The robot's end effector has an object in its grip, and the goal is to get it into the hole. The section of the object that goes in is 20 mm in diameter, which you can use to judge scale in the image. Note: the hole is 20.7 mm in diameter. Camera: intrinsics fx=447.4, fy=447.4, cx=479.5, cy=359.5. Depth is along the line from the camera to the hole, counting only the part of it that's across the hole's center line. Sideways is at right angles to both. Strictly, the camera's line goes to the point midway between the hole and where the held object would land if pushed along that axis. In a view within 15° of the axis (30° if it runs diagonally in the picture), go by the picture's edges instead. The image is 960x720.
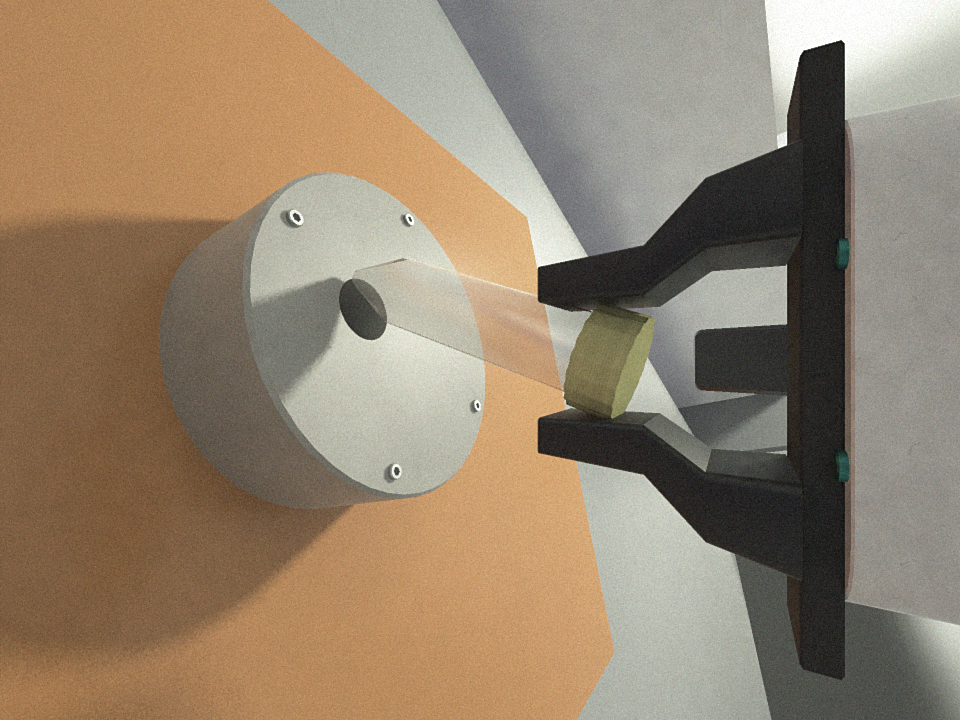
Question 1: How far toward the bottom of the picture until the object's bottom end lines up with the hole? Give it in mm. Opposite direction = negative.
9.7
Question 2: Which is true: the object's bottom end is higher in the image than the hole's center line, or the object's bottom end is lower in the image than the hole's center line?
higher
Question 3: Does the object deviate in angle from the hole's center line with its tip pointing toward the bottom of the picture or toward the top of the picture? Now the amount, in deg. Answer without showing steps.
up, 30 degrees
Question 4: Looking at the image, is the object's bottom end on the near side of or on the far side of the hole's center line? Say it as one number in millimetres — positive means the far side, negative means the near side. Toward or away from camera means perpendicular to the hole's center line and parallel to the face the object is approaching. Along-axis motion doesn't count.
0.0
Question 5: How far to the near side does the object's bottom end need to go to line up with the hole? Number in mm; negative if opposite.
0.0
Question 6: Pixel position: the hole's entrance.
(364, 309)
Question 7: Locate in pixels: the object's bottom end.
(358, 277)
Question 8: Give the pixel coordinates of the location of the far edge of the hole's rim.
(382, 300)
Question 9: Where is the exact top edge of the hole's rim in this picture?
(349, 279)
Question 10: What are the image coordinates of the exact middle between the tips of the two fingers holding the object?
(556, 359)
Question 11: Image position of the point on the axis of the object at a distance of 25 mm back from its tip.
(418, 298)
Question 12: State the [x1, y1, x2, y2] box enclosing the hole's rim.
[339, 278, 386, 340]
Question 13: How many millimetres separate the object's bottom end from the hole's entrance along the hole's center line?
3.4 mm
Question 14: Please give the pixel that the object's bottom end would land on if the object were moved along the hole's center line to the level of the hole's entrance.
(350, 281)
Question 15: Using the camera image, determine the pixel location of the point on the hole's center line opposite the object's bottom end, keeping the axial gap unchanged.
(372, 306)
